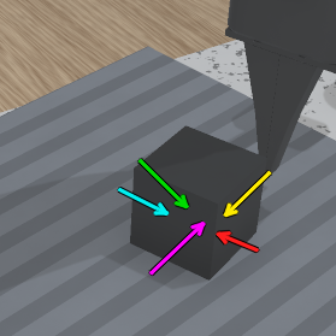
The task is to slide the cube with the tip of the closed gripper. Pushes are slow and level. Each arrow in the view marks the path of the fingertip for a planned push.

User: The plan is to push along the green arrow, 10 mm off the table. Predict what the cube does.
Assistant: It slides, and turns clockwise by about 10° (seen from above).
